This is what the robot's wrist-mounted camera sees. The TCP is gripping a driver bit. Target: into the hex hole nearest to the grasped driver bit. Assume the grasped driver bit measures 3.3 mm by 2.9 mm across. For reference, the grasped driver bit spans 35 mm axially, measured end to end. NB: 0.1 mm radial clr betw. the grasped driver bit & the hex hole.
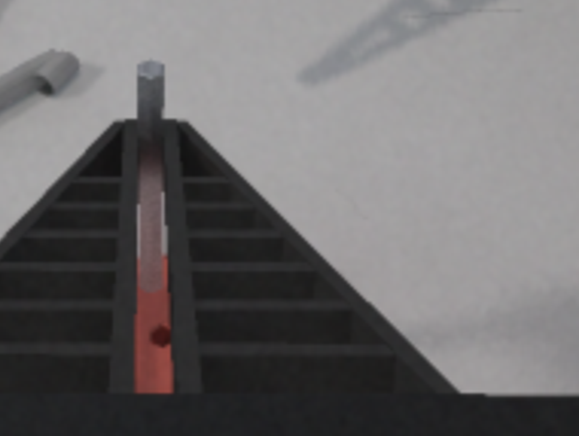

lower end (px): (150, 284)
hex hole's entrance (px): (162, 335)
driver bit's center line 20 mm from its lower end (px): (150, 168)
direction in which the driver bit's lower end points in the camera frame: [0.01, 0.79, 0.61]
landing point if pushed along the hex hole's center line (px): (162, 335)
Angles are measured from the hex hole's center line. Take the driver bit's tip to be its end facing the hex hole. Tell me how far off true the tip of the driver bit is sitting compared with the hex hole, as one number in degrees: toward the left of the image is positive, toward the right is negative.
8.7°
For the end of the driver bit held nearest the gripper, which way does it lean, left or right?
right
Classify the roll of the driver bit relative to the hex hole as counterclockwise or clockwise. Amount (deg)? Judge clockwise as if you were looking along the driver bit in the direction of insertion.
Can't tell exactly from this view: somewhere between 22.0 degrees clockwise and 13.0 degrees counterclockwise. I'd look again from closer, or from another side.
